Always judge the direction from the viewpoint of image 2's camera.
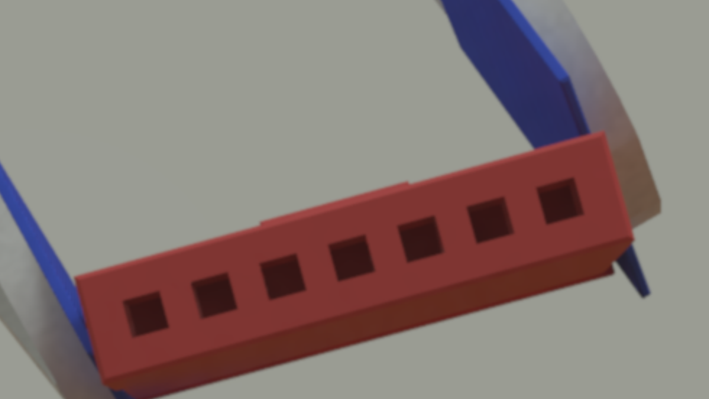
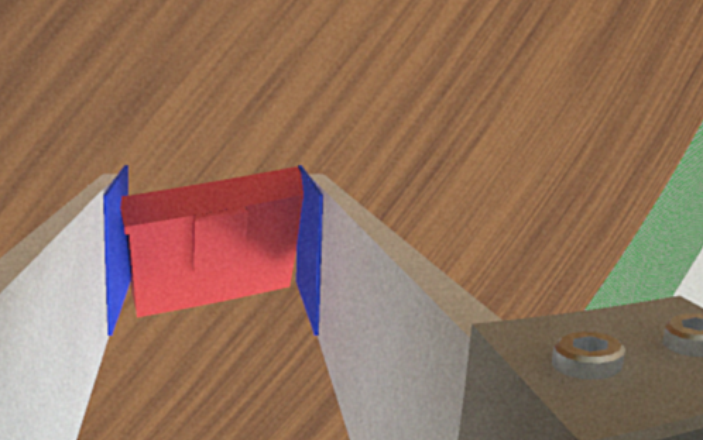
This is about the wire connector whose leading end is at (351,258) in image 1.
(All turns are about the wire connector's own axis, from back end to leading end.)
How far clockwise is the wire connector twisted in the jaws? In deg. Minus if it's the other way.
-15
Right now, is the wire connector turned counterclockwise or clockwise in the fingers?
Counterclockwise
